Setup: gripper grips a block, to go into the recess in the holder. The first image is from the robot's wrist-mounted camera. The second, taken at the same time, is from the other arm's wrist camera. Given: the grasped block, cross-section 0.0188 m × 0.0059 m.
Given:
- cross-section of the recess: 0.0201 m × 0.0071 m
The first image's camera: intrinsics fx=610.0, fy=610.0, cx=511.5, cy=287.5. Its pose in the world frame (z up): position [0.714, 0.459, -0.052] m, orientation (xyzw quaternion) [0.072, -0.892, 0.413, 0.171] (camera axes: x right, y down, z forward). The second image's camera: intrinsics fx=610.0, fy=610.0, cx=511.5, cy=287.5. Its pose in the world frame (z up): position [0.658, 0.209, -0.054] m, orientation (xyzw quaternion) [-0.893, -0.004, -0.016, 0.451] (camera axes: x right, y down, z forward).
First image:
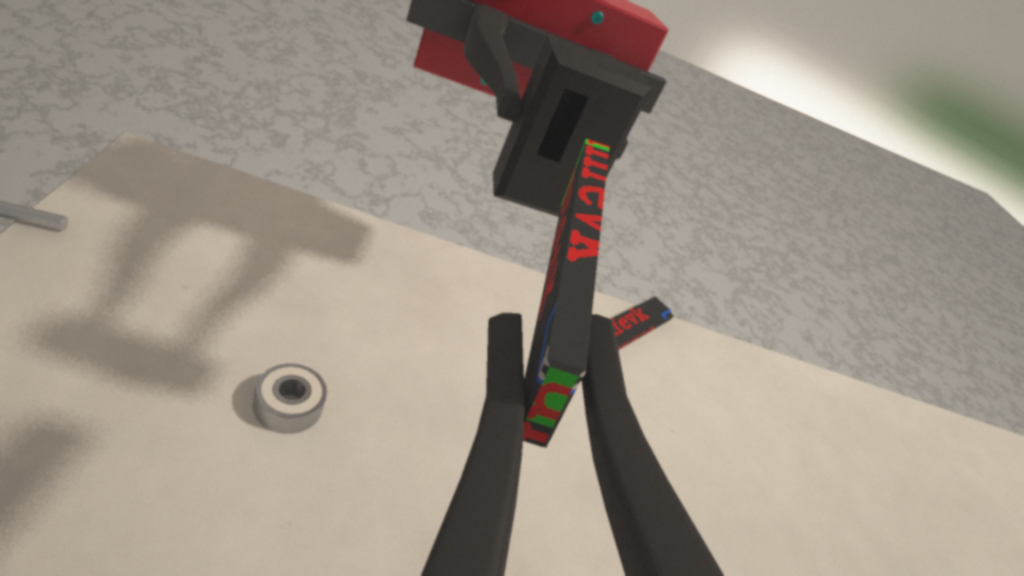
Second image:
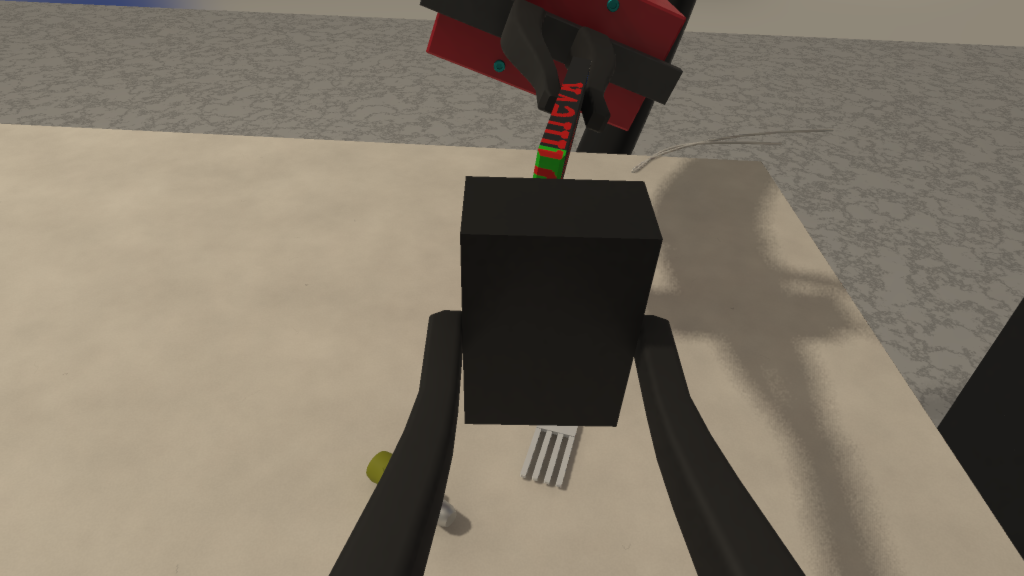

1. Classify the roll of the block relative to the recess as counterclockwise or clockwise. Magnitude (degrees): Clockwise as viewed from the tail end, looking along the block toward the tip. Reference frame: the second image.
counterclockwise, 6°
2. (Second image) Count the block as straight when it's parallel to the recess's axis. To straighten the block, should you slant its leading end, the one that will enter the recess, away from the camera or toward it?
away
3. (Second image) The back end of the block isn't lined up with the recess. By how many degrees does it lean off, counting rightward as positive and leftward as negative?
+10°
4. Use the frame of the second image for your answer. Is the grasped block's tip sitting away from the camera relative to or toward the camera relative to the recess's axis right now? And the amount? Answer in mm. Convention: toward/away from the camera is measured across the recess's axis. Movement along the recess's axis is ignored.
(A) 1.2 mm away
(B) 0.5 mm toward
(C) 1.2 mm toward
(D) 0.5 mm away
A
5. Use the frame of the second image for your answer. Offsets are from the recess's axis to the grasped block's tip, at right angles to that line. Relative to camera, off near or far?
Far
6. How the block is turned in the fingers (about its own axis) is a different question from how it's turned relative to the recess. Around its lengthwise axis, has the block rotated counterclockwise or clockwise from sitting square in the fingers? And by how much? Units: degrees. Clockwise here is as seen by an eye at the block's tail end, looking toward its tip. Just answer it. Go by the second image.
clockwise, 14°
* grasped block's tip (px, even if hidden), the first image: [584, 175]
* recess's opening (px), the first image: [561, 126]
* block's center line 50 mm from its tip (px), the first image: [564, 299]
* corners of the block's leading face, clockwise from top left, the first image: [588, 141], [605, 147], [581, 206], [565, 201]
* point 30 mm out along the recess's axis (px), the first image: [575, 174]
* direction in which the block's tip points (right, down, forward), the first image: [0.17, -0.60, 0.78]
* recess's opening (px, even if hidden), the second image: [571, 255]
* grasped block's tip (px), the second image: [543, 194]
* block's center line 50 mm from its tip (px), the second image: [567, 116]
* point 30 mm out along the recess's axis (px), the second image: [561, 172]
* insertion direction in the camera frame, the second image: [0.01, 0.66, -0.75]
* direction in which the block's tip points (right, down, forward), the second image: [-0.18, 0.57, -0.80]
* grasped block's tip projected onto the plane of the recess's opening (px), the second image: [548, 262]
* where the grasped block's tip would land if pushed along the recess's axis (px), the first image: [572, 137]
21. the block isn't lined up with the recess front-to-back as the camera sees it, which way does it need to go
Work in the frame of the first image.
forward, toward the camera
